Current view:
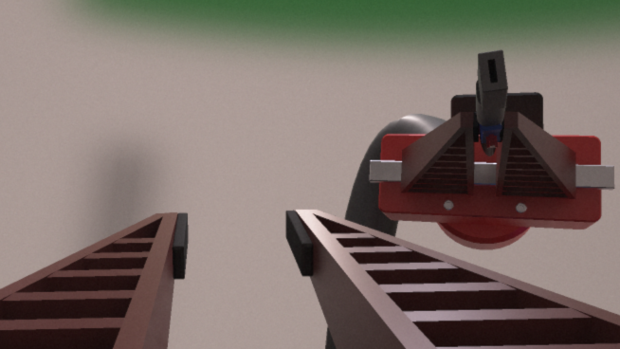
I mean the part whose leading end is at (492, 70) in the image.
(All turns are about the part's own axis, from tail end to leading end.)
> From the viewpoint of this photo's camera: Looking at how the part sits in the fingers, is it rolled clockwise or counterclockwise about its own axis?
Counterclockwise
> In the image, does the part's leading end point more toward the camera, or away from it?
Toward
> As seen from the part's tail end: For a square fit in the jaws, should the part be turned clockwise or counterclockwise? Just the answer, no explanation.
Counterclockwise
